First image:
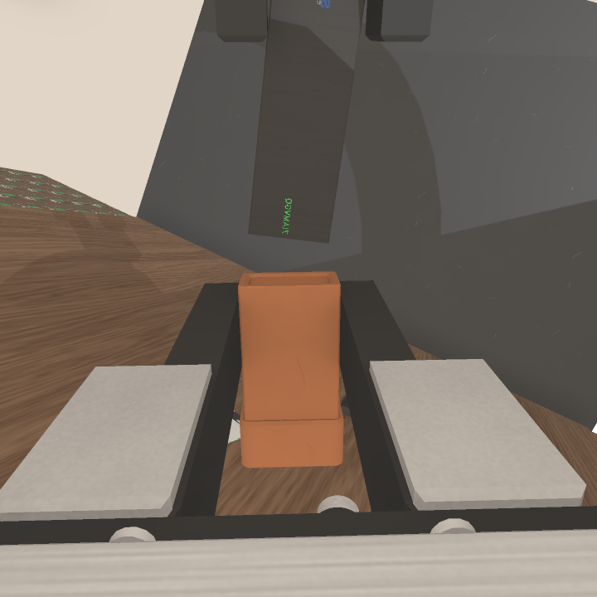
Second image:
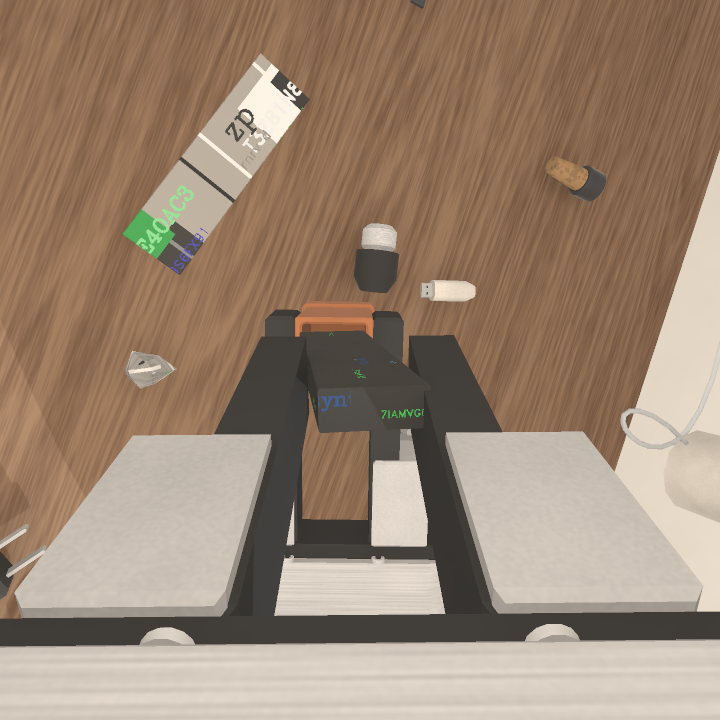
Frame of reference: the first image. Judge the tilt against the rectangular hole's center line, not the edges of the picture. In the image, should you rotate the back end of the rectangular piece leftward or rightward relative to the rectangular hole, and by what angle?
Leftward, 7.9°

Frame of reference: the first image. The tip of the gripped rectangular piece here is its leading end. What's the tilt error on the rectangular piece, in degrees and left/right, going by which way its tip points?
7.9° left
